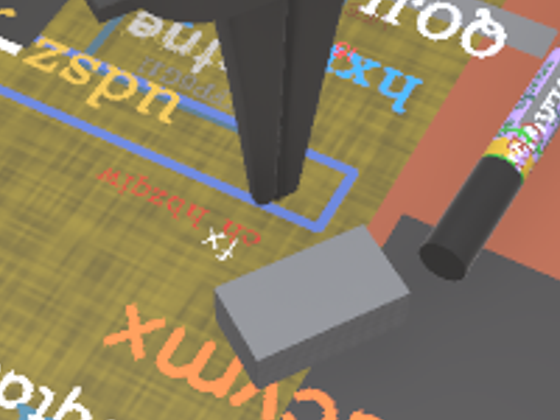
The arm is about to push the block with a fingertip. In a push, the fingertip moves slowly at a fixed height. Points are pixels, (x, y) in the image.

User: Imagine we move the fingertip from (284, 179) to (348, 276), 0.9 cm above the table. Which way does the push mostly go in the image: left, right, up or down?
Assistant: down

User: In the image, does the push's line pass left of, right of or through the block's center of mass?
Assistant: Right of it

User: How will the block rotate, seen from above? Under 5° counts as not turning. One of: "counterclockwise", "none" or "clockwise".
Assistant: clockwise
